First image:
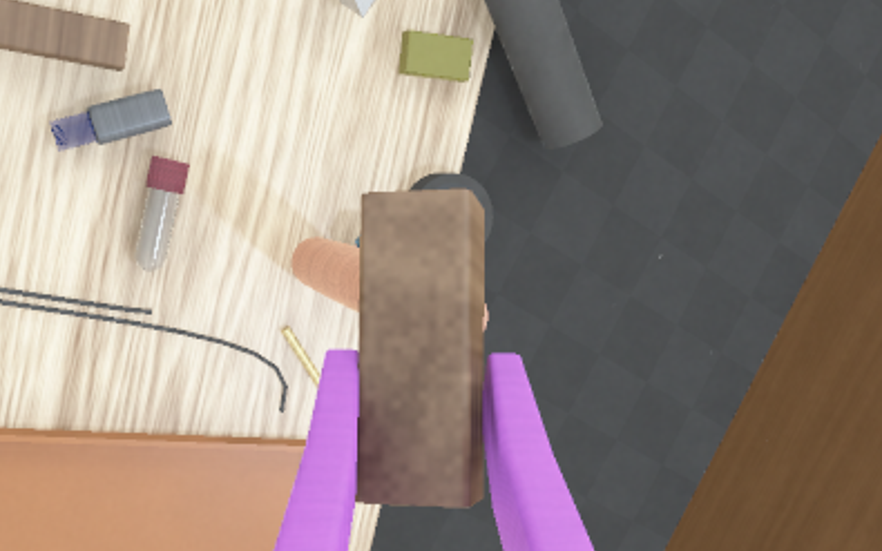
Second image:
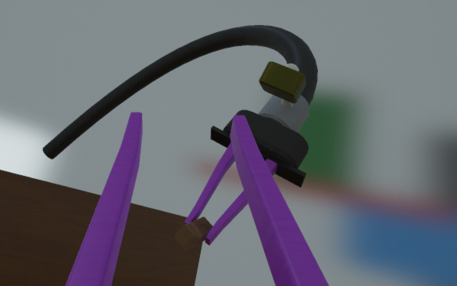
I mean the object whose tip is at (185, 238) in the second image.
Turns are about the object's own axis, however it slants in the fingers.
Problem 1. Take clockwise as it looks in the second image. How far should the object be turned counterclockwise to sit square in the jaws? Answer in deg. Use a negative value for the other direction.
15
